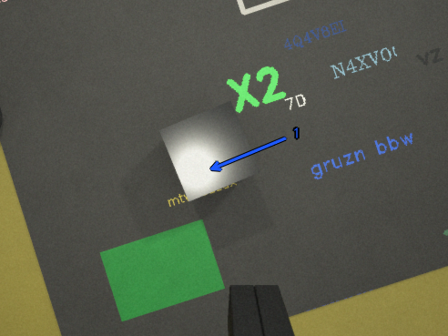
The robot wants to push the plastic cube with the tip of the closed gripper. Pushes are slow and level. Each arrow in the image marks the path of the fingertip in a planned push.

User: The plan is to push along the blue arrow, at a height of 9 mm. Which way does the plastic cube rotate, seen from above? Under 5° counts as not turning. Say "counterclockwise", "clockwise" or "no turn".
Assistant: clockwise
